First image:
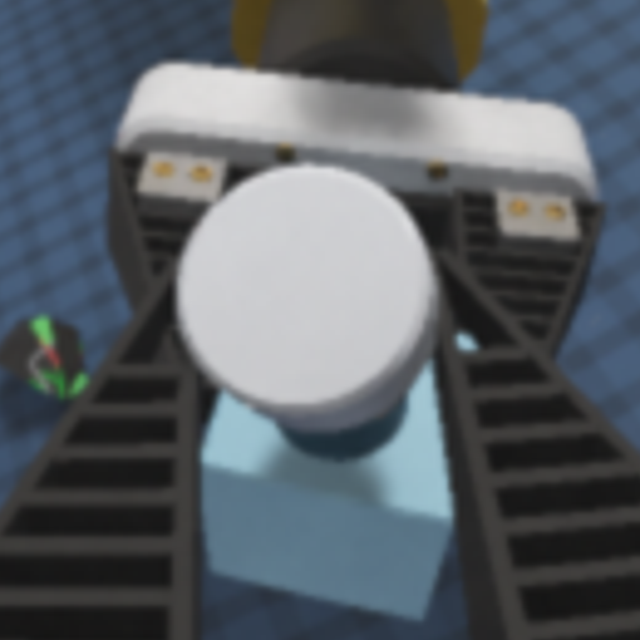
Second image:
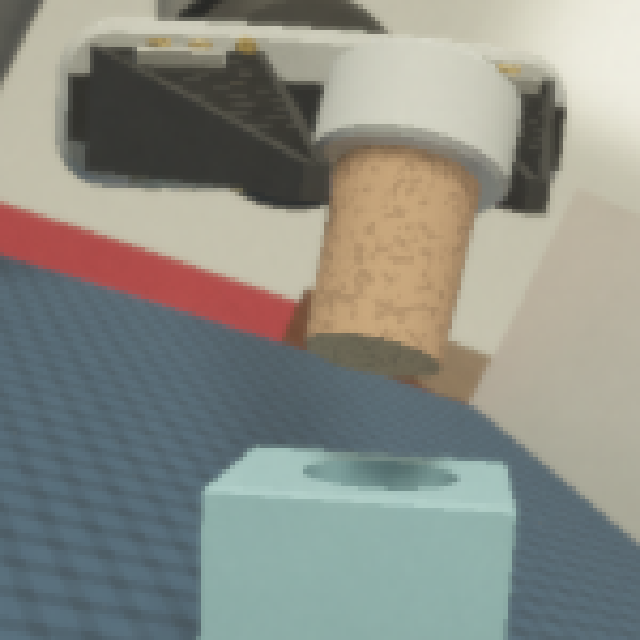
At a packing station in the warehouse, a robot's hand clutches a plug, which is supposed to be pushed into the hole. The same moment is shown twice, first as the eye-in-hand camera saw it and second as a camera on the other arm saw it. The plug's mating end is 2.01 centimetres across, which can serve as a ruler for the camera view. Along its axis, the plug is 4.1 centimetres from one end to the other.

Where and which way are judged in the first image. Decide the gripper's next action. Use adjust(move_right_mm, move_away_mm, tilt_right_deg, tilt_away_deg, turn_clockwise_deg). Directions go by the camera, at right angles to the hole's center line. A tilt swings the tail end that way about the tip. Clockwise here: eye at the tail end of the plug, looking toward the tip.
adjust(-1.7, 1.4, 10, 20, 0)
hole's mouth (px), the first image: (338, 399)
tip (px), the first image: (354, 356)
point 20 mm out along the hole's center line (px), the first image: (344, 330)
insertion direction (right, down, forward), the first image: [0.03, 0.69, 0.72]
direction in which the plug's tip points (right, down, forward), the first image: [0.23, 0.41, 0.88]
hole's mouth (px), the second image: (380, 473)
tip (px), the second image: (373, 356)
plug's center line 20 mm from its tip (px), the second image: (399, 219)
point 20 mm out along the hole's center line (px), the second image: (388, 323)
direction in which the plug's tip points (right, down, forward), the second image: [-0.20, 0.97, -0.16]
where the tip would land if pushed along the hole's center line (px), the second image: (367, 471)
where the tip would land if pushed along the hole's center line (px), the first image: (349, 408)
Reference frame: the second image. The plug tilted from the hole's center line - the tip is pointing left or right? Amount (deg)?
8° left
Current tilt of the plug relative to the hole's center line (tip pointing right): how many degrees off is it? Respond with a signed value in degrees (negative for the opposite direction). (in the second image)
-8
